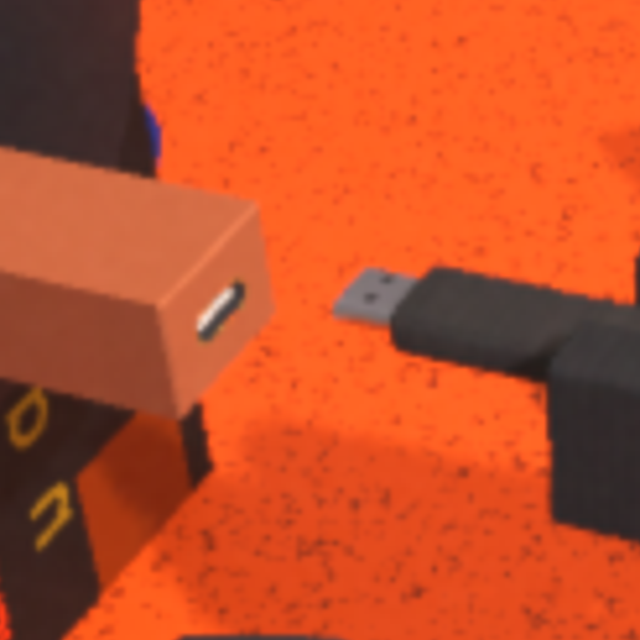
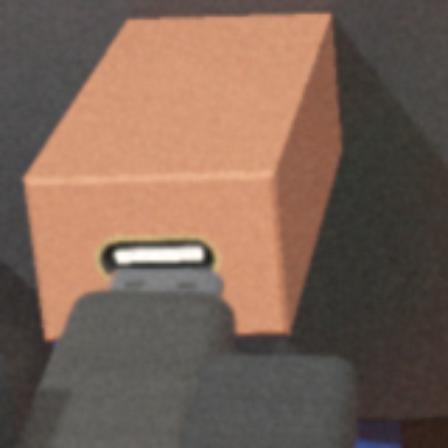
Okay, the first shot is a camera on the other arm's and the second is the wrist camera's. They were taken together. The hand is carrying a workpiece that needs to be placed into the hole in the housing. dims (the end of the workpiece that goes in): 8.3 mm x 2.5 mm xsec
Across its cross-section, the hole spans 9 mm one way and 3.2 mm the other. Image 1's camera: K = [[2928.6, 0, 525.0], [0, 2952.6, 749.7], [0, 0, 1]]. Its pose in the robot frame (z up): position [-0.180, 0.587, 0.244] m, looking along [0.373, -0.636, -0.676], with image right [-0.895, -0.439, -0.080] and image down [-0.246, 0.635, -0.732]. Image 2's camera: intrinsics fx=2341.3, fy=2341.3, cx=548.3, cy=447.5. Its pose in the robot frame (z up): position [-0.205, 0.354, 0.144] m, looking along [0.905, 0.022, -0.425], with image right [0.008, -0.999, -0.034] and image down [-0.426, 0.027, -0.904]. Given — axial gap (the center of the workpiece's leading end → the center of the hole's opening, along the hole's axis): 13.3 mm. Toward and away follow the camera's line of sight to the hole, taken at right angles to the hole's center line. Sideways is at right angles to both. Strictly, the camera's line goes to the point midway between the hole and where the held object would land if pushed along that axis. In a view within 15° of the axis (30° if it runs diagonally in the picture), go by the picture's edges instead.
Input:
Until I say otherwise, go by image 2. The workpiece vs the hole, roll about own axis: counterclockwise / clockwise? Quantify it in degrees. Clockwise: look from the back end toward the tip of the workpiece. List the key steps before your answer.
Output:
Across its tip, its midline runs from [109, 282] to [224, 284]
Matched to the hole, that would run from [110, 286] to [224, 281]
So it's rolled about 4° clockwise
Answer: Clockwise, 4°
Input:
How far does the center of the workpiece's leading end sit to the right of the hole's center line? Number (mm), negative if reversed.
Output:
1.4
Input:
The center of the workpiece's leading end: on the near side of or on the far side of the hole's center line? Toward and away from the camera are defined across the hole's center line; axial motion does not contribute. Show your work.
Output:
Image 2: tip at [167, 283], hole at [157, 259]
Image 1: tip at [350, 293], hole at [221, 310]
Let g be the gap along the axis, d the offset away from image 2's camera, and s the offset to the right in image 2
s ≈ 1.4 mm
In image 2 it looks 1.3 mm out along the axis: 0.39 g + 0.92 d - 0.01 s = 1.3
In image 1 it looks 11.8 mm out along the axis: 0.87 g + 0.1 d + 0.48 s = 11.8
Solving: g = 13.3 mm, d = -4.2 mm
Answer: Near side
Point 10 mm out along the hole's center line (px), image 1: [309, 330]
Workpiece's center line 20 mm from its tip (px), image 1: [537, 333]
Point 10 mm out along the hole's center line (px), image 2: [136, 307]
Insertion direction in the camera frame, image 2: [0.01, -0.43, 0.90]
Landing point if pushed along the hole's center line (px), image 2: [194, 221]
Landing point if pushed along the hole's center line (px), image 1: [232, 267]
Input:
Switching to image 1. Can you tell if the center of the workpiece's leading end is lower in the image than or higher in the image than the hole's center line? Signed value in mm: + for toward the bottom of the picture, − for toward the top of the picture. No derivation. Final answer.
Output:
-4.3
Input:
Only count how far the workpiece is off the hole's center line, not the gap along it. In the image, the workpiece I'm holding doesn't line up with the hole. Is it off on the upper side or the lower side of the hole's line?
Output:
upper
